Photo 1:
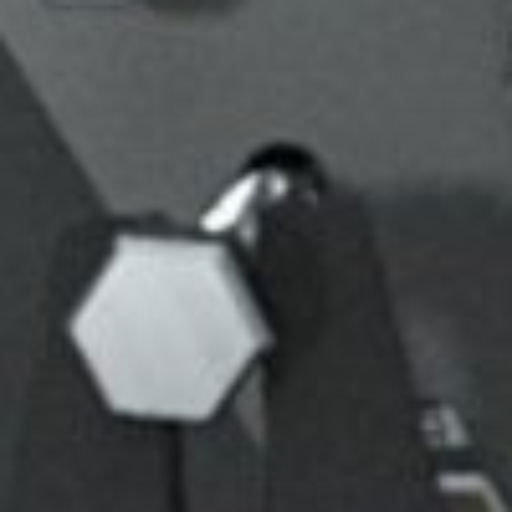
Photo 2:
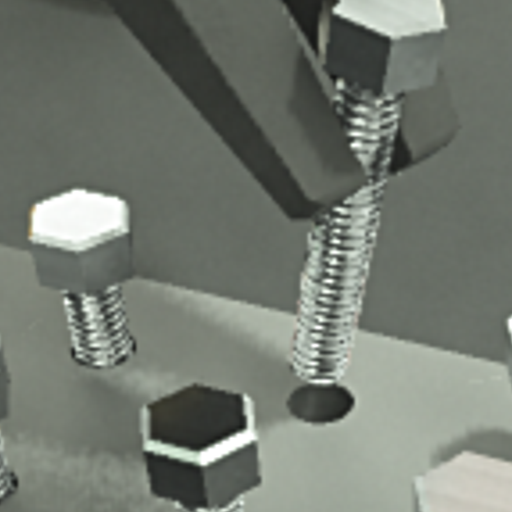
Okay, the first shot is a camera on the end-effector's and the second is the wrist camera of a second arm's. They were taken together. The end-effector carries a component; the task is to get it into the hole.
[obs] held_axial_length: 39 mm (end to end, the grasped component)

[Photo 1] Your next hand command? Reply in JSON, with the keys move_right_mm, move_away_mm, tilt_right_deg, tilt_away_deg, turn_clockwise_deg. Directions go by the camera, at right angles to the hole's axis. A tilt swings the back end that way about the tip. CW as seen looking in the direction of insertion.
{"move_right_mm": 0.2, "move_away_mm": -0.5, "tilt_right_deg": 8, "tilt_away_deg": 9, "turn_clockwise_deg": 0}
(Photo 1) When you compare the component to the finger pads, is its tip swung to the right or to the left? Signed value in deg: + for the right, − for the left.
7
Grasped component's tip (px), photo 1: [278, 207]
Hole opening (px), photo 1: [283, 184]
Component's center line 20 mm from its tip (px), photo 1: [231, 260]
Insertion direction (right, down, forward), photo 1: [-0.02, -0.42, 0.91]
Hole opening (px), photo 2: [320, 402]
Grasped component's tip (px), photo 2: [317, 366]
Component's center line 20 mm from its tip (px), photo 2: [349, 197]
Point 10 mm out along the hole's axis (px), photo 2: [315, 320]
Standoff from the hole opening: 4.1 mm
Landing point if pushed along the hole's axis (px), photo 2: [319, 399]
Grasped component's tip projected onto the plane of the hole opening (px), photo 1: [280, 190]
